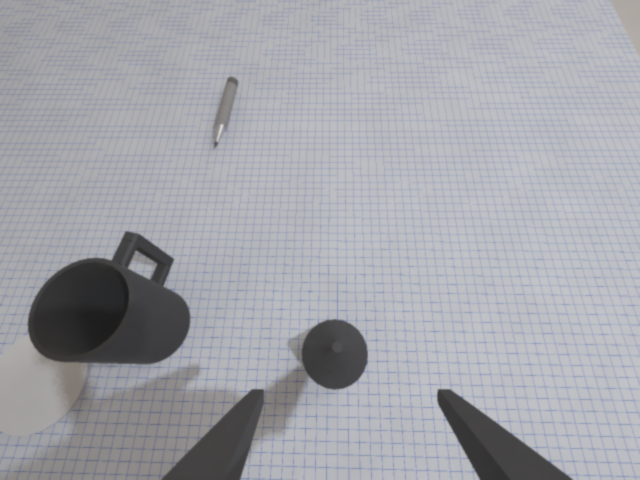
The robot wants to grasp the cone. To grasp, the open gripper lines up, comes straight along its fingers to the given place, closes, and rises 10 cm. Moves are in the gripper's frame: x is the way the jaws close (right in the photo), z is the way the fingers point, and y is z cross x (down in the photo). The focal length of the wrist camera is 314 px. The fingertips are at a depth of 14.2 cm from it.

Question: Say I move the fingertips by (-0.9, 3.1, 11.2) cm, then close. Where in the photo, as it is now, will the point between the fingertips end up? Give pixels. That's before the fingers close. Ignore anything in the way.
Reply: (328, 357)

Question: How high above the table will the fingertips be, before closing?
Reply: 3.8 cm

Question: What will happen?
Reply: It's held firmly, and lifts cleanly.
